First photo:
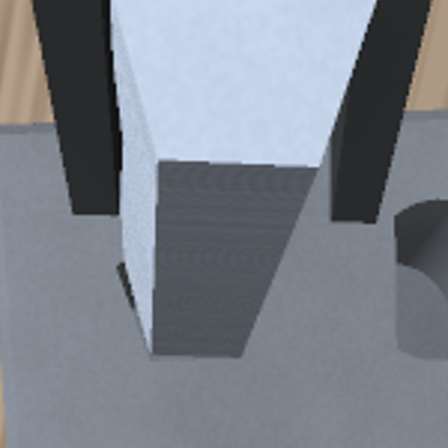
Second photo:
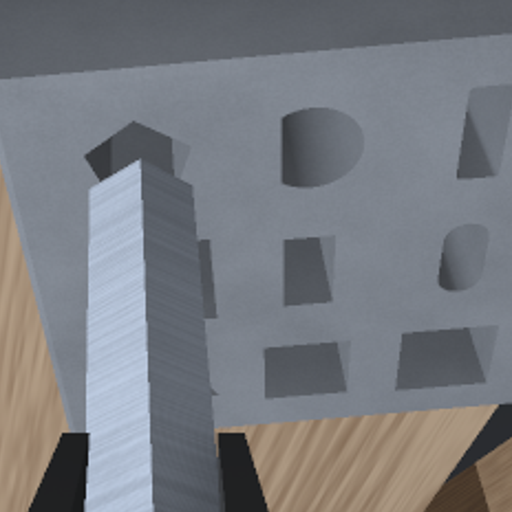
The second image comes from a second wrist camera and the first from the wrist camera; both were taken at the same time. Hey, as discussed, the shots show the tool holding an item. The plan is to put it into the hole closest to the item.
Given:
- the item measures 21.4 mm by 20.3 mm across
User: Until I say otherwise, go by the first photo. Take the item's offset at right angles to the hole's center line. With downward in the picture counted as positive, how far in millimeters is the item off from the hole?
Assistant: +2 mm

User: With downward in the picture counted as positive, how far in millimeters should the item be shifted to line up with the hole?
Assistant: -2 mm

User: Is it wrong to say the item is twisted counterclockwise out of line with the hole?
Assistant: Yes

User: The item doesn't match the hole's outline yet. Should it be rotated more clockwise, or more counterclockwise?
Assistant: It should be rotated more counterclockwise.

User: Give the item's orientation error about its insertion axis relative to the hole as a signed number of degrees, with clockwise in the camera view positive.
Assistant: 4°
